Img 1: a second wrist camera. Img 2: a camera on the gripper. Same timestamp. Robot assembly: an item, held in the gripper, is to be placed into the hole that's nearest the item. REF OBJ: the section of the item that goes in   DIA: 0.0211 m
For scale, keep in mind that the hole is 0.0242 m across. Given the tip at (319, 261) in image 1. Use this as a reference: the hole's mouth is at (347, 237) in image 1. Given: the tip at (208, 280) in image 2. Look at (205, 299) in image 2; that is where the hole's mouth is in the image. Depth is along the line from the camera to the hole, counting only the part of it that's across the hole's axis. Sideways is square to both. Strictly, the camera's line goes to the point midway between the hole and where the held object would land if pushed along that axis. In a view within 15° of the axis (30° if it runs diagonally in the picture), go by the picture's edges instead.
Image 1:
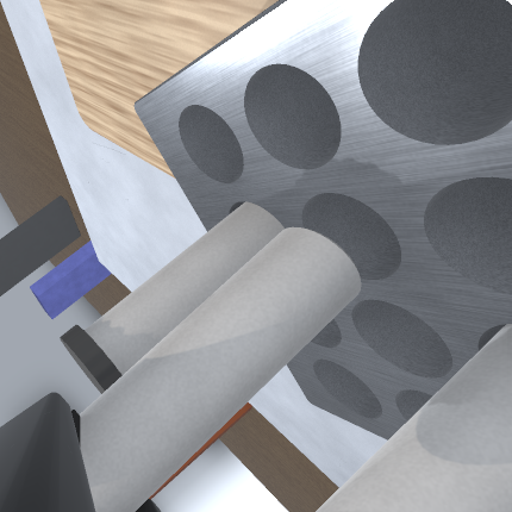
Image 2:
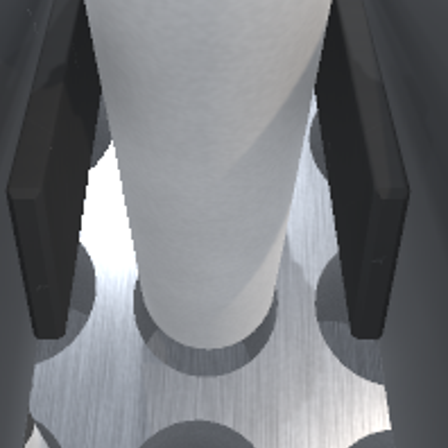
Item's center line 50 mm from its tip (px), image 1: (157, 413)
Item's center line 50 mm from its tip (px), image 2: (208, 138)
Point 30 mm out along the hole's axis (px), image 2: (214, 233)
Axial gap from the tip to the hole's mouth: 9.1 mm
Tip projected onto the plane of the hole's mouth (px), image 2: (205, 298)
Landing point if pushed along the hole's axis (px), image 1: (346, 237)
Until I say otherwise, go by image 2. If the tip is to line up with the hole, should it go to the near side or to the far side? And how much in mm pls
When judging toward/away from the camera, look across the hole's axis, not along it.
Near side, 0.2 mm
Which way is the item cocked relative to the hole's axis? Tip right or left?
Right
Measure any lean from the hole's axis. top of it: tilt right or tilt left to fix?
right
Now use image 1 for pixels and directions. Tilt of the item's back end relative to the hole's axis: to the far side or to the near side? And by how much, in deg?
Far side, 1°
